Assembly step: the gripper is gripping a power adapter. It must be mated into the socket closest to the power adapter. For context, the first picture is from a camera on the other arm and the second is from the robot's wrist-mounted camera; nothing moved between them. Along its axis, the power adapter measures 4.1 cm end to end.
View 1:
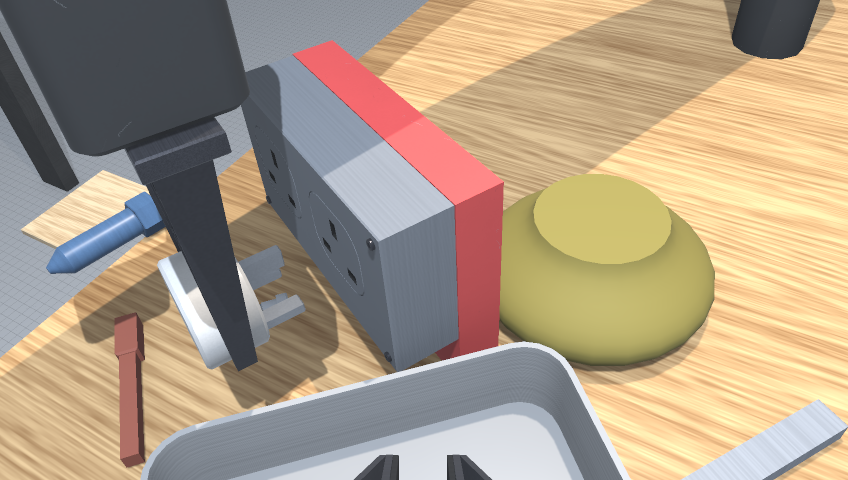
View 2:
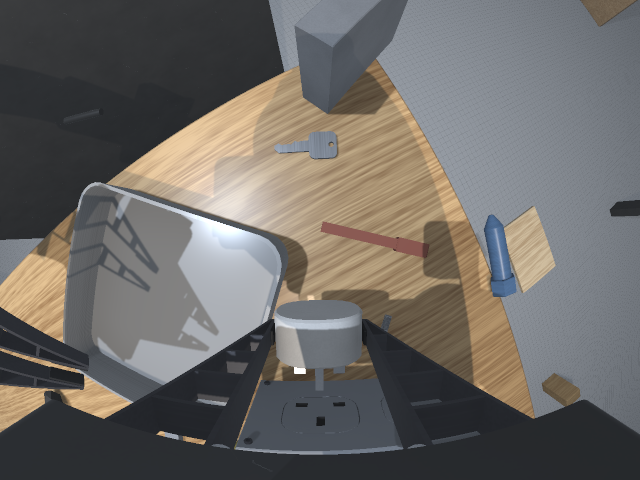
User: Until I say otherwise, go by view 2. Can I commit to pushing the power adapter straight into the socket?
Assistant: Yes. It's lined up and straight, so slide it straight in.
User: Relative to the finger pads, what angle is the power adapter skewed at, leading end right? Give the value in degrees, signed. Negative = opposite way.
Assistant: +1.0
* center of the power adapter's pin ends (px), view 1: (285, 268)
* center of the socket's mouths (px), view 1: (335, 243)
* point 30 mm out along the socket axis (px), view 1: (266, 276)
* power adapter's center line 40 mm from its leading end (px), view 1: (185, 315)
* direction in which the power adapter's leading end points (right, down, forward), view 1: [0.84, -0.41, 0.36]
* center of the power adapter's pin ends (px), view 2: (319, 380)
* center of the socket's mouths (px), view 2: (320, 413)
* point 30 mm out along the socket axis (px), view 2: (319, 368)
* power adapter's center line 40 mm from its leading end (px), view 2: (318, 311)
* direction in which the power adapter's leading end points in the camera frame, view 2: [0.02, 1.00, -0.01]
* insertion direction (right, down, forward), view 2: [0.02, 1.00, -0.01]
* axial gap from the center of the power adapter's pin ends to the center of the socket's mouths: 22 mm
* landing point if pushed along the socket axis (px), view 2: (320, 413)
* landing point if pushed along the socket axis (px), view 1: (336, 244)
